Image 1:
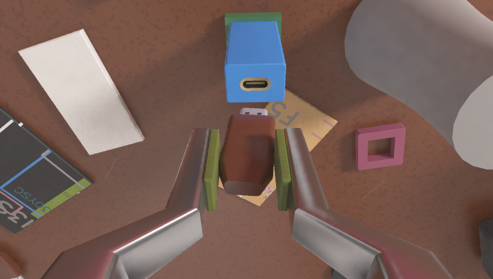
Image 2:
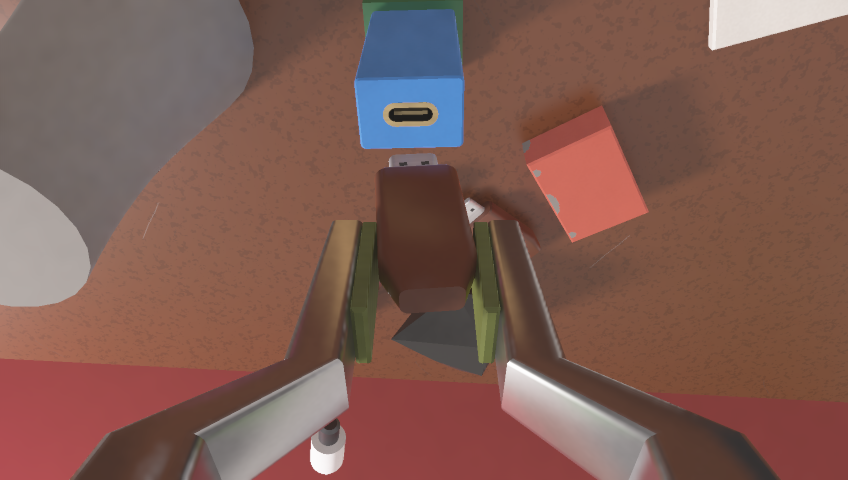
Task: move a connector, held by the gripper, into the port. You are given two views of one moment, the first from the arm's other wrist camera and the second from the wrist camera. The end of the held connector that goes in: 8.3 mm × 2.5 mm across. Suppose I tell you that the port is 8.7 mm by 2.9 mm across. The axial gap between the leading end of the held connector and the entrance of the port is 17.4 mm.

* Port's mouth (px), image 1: x=255, y=84
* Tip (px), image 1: x=254, y=111
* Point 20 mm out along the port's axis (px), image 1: x=256, y=116
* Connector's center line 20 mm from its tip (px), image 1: x=248, y=151
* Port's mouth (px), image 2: x=410, y=114
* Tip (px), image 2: x=412, y=159
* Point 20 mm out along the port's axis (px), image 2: x=408, y=166
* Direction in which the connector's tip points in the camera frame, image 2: [-0.09, -0.63, 0.77]
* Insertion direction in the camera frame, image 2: [0.00, -0.61, 0.79]
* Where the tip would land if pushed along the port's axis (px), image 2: x=414, y=114
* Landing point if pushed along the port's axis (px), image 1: x=253, y=84
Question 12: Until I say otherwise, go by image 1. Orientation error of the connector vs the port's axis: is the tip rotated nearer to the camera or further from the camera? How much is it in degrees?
2 degrees further
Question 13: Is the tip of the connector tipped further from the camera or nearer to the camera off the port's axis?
Further
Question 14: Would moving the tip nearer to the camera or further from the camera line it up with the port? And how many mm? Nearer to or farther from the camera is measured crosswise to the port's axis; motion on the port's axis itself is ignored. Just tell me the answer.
0.1 mm further
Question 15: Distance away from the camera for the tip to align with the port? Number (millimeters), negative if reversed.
0.1
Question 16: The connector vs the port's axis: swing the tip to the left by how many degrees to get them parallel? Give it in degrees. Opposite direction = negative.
5
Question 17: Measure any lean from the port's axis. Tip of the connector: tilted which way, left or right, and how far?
5° to the right
